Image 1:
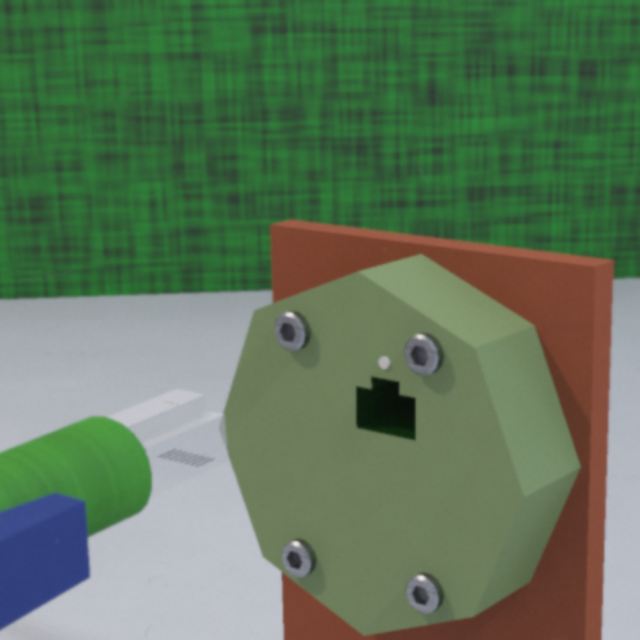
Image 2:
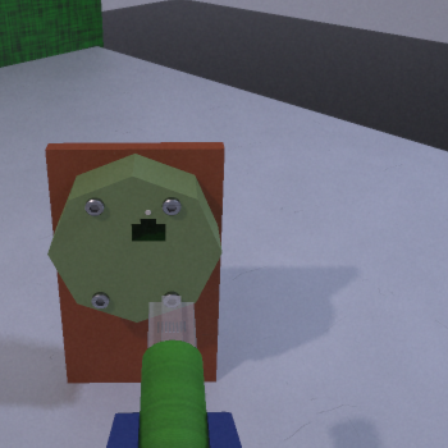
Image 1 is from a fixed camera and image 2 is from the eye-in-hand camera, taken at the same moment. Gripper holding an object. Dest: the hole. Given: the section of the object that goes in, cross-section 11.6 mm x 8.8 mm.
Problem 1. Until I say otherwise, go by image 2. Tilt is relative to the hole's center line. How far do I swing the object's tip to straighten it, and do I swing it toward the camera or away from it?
3.1°, away from the camera

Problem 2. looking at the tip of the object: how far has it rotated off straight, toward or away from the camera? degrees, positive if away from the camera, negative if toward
-3.1°

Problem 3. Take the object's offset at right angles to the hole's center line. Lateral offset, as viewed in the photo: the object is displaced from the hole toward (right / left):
Right

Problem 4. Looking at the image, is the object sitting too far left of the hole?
No

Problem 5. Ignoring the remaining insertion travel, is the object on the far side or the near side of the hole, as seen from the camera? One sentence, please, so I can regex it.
It is on the near side.
